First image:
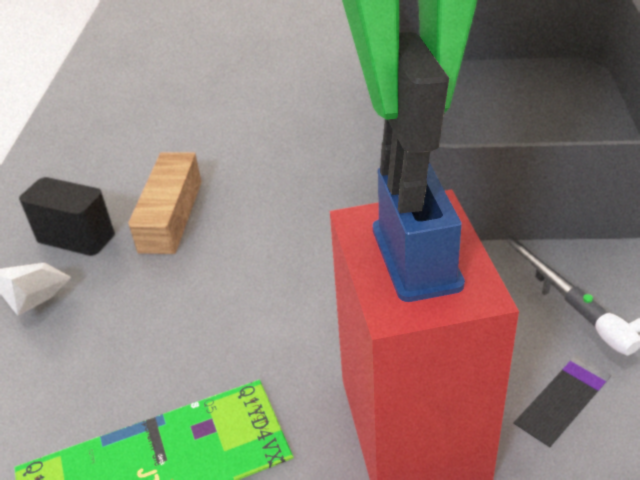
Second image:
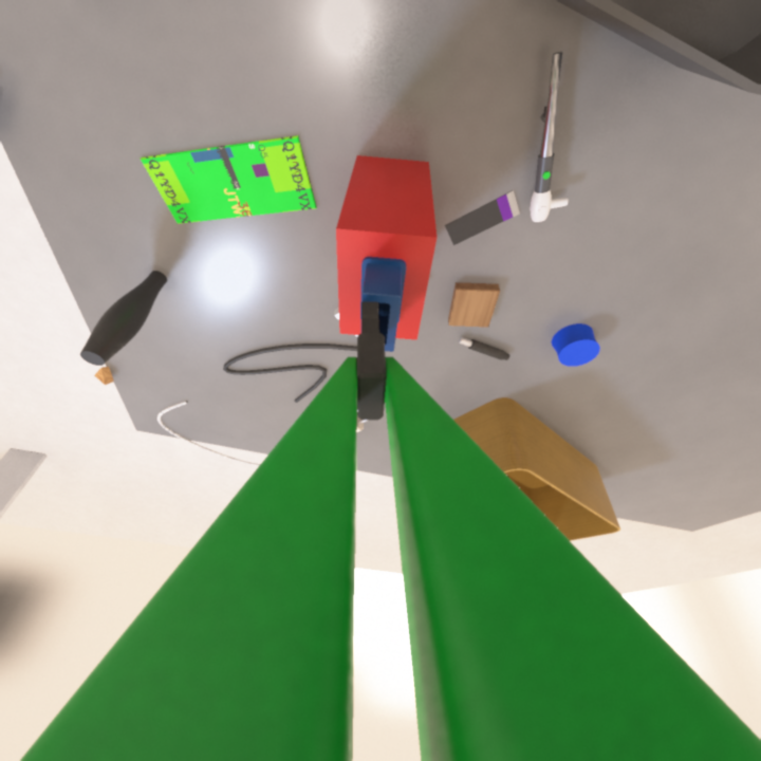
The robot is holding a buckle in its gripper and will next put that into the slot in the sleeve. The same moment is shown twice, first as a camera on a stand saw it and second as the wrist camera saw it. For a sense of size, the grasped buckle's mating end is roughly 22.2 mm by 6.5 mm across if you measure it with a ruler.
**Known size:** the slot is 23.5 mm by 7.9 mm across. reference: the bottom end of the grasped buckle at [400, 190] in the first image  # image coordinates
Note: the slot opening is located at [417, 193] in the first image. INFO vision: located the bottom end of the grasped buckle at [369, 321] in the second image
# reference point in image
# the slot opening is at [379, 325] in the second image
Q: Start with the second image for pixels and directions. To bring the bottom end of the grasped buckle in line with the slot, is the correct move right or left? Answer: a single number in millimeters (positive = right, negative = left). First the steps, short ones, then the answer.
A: Tip at [369, 321], slot at [379, 325]
Gap along the axis ≈ 0.5 mm
Pushed straight in, it lands at [369, 320]
Its miss has a component of 10.4 px left
Scale that way ≈ 2.37 px/mm
Offset = 10.4 / 2.37 = 4.4 mm
Answer: 4.4
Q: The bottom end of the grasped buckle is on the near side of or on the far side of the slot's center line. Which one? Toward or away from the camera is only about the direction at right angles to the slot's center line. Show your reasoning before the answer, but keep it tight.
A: The second image: tip at [369, 321], slot at [379, 325]
The first image: tip at [400, 190], slot at [417, 193]
Let g be the gap along the axis, d the offset away from the second image's camera, and s the offset to the right in the second image
s ≈ -4.4 mm
In the second image it looks -1.4 mm out along the axis: 0.65 g + 0.76 d + 0.02 s = -1.4
In the first image it looks 0.9 mm out along the axis: 0.79 g - 0.59 d + 0.17 s = 0.9
Solving: g = 0.5 mm, d = -2.1 mm
Answer: near side
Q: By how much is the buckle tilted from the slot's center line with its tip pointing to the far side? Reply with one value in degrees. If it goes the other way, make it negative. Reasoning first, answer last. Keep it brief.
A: If it were straight, the buckle would be seen about 40° from end-on
It's seen about 40° from end-on
Its tail end leans 40 - 40 = 0°
Answer: 0
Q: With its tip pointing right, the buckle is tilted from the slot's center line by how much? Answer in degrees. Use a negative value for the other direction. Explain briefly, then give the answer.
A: Tip at [369, 321]
30 mm back along its center line: [370, 375]
If it were straight, that would be at [363, 374]
The difference has a component of 7.6 px right
At about 2.76 px/mm, that's 7.6 / 2.76 = 2.8 mm
Its tail end leans asin(2.8 / 30) = 5° that way, so its tip points left
Answer: -5
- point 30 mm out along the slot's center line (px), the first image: [419, 99]
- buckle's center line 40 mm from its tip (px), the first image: [415, 58]
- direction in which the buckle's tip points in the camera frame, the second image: [-0.04, -0.77, 0.64]
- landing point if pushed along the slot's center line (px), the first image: [400, 191]
